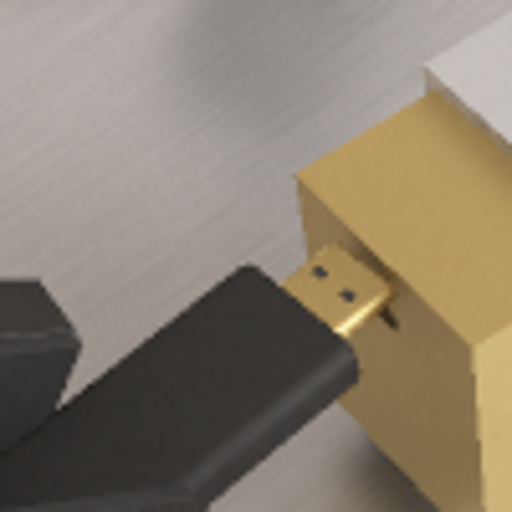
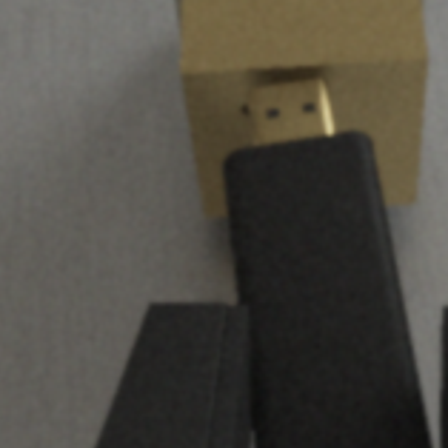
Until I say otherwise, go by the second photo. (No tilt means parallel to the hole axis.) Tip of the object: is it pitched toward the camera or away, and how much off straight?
Toward, 3°
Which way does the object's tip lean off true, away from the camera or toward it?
Toward
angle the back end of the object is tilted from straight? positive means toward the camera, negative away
-3°
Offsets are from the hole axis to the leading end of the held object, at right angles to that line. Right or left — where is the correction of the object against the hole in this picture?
Left
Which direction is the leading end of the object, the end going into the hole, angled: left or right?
left
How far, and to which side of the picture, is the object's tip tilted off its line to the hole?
6° to the left
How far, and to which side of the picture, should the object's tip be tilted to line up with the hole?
6° to the right
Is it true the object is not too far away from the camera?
Yes
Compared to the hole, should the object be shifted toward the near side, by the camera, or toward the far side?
Toward the far side, 4.9 mm.
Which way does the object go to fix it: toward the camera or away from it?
Away from the camera, 4.9 mm.
